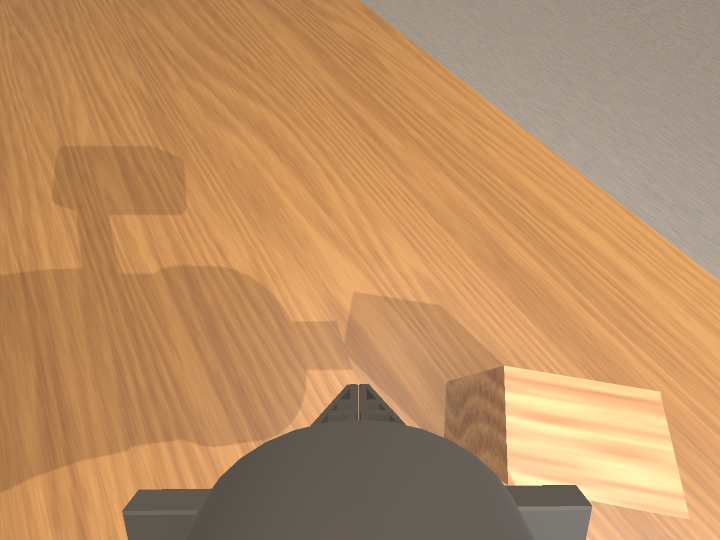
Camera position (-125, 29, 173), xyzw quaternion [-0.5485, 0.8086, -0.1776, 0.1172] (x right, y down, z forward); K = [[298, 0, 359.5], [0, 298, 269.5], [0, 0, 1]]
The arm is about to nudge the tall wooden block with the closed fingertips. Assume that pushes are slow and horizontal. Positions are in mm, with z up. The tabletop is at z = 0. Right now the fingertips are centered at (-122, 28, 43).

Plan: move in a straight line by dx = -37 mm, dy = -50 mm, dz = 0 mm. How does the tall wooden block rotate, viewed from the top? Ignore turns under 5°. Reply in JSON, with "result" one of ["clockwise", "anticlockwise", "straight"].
{"result": "anticlockwise"}
